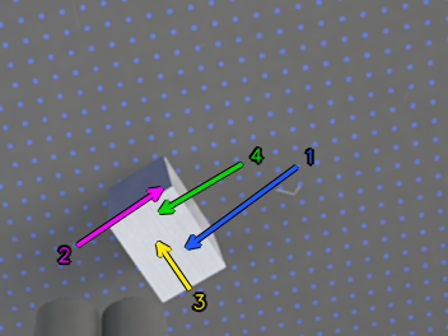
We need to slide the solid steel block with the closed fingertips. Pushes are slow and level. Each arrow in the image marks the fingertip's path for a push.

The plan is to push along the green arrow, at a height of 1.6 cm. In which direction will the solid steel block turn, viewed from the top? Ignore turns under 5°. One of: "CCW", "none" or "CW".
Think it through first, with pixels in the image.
The push goes from [240, 164] to [161, 211].
In the image, it goes mostly left.
The center of mass is at [163, 225].
The push's line passes above the center of mass.
Pushing left, above the center of mass, turns it counterclockwise.
Answer: CCW
